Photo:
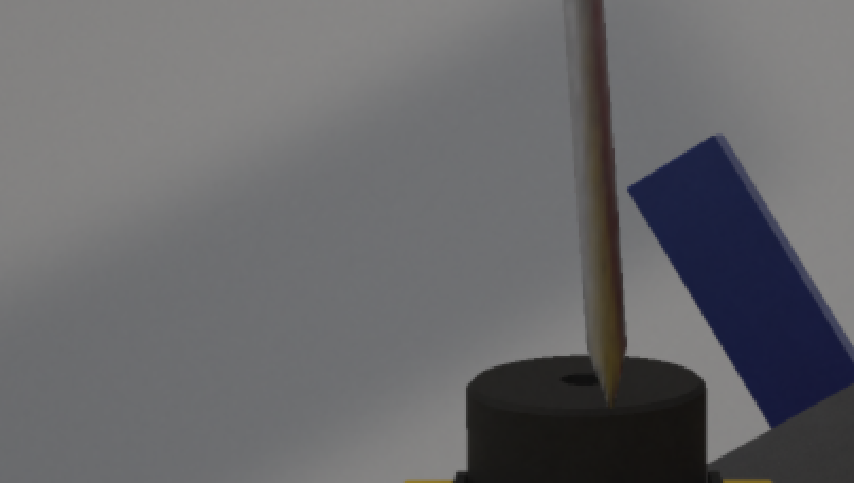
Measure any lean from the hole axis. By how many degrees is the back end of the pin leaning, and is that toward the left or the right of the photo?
3°, toward the left.
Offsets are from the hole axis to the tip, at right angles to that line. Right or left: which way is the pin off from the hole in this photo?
It's off to the right.
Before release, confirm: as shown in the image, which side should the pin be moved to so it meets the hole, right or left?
Left
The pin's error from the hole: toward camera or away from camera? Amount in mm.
Toward camera, 8.1 mm.
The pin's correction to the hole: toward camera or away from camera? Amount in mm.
Away from camera, 8.1 mm.
